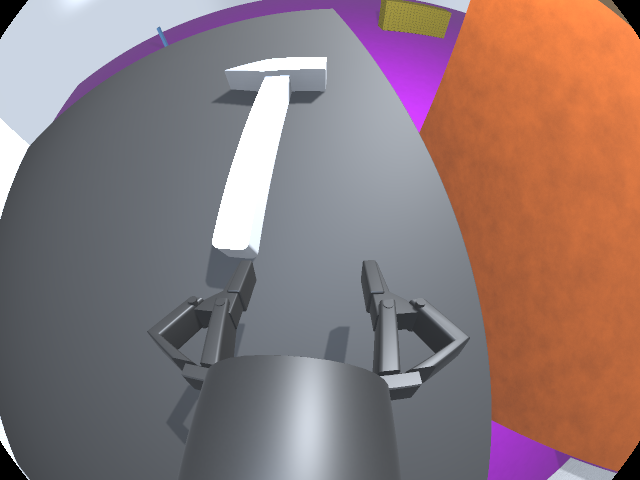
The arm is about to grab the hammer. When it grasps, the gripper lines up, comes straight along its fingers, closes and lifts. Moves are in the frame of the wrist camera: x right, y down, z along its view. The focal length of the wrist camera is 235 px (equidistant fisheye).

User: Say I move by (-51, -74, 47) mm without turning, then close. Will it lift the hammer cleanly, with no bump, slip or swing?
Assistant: No

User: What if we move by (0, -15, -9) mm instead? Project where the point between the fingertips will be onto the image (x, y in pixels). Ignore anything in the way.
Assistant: (306, 244)

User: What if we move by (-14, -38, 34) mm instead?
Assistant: (289, 210)

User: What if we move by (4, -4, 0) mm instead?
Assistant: (314, 263)

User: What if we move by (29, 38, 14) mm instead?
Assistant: (355, 326)
